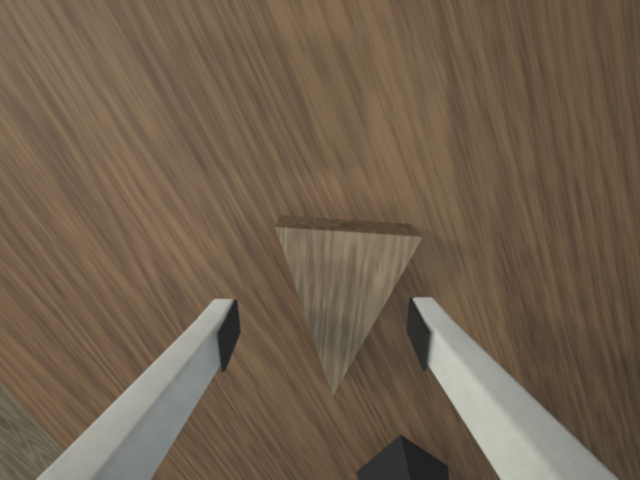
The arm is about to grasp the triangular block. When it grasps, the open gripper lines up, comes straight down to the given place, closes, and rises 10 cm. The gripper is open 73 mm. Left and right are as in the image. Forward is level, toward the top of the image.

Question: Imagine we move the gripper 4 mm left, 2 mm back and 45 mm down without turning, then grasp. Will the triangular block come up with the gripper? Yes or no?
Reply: No
